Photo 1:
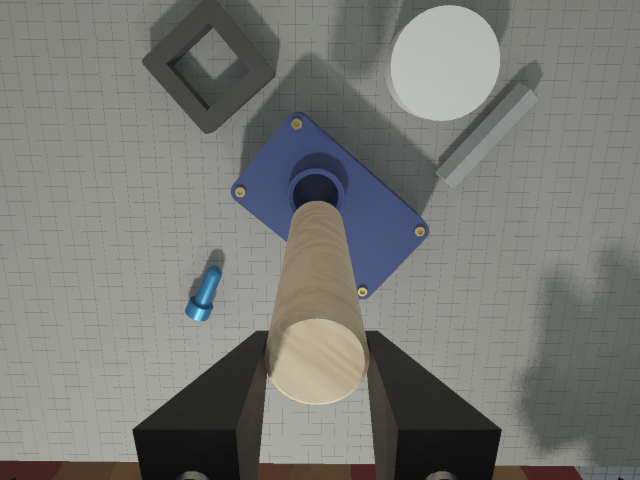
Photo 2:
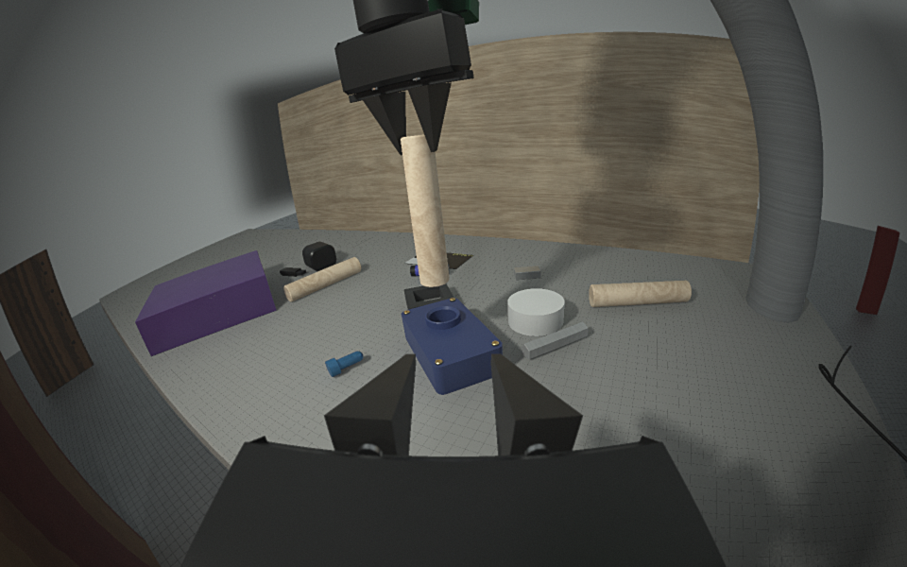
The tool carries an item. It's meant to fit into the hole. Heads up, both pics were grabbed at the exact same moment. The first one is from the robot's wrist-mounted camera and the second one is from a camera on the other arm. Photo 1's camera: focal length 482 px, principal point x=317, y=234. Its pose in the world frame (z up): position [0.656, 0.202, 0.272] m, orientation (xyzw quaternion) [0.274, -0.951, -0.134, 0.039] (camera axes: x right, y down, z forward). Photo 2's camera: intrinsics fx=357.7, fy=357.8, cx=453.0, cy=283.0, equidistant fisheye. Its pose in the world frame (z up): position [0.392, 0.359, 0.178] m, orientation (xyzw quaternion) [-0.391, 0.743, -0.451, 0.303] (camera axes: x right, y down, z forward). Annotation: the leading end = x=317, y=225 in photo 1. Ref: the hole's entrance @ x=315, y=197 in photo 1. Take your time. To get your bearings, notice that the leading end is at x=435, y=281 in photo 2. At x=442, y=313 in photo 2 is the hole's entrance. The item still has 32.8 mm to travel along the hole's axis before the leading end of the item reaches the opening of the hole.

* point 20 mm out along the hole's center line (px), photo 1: x=315, y=206
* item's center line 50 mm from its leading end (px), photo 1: x=317, y=264
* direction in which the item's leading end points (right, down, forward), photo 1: [0.00, -0.28, 0.96]
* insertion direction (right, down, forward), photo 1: [0.00, -0.28, 0.96]
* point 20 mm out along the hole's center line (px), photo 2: x=439, y=292
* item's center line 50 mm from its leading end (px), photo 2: x=427, y=220
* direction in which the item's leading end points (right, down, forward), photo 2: [0.10, 0.91, 0.41]
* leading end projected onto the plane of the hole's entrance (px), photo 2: x=439, y=317
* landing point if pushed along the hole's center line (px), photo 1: x=317, y=209
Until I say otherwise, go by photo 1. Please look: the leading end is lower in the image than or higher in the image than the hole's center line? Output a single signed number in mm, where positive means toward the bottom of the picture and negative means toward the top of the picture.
6.0
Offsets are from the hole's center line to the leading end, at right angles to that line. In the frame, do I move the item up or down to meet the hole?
up
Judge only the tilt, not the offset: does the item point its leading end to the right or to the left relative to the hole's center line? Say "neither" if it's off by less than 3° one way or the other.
neither
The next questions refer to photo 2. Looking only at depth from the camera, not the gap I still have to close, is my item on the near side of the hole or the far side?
It's on the near side.
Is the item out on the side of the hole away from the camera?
No
